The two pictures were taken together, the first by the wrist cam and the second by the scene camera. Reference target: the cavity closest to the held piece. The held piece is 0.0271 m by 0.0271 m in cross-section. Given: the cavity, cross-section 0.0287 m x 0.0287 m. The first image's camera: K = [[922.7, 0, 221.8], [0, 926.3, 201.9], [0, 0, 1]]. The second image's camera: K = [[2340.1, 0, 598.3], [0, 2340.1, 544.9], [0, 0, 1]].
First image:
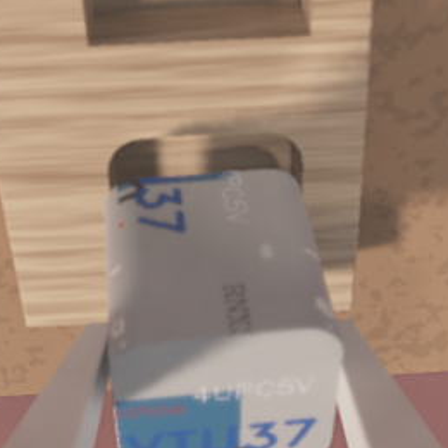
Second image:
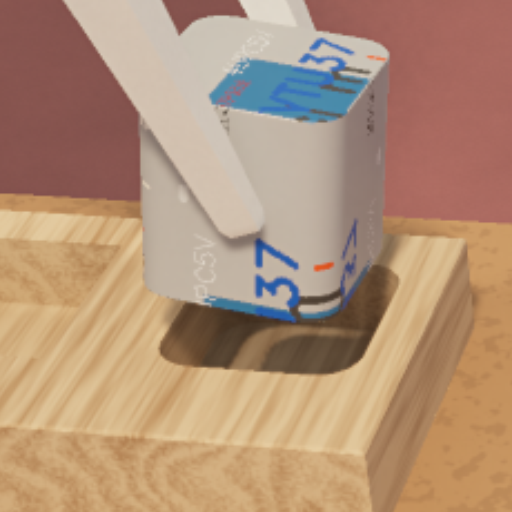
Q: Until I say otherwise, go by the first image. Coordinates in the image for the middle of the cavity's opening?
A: [207, 217]

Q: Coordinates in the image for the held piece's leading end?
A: [203, 246]

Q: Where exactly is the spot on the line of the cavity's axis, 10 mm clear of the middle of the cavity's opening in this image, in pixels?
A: [210, 257]

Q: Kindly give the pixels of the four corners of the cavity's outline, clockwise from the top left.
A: [103, 140], [303, 130], [300, 285], [121, 295]

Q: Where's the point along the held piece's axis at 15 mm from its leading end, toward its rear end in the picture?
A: [215, 325]

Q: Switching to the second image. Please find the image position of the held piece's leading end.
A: [265, 263]

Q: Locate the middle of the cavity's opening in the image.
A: [281, 313]

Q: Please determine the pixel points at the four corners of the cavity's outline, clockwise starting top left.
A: [215, 254], [408, 266], [352, 378], [146, 363]

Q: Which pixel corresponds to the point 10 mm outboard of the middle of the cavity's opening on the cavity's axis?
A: [271, 250]

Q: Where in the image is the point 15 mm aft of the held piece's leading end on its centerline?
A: [265, 162]

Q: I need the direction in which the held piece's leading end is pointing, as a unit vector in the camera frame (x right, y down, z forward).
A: [-0.09, 0.81, 0.58]

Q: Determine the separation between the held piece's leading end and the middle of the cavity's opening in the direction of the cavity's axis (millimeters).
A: 8

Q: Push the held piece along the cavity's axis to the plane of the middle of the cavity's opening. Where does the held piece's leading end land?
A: [273, 316]

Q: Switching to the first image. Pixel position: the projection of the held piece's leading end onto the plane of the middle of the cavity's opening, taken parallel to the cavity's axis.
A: [202, 212]

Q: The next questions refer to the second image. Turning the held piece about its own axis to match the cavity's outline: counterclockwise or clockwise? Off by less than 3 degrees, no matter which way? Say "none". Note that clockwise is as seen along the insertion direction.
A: none

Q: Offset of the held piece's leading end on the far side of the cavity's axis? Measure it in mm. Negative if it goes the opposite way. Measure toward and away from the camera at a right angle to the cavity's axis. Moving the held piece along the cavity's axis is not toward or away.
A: 0

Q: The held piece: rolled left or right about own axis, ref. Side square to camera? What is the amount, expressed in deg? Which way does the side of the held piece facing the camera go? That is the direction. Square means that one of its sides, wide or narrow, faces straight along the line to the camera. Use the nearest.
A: 19 degrees left
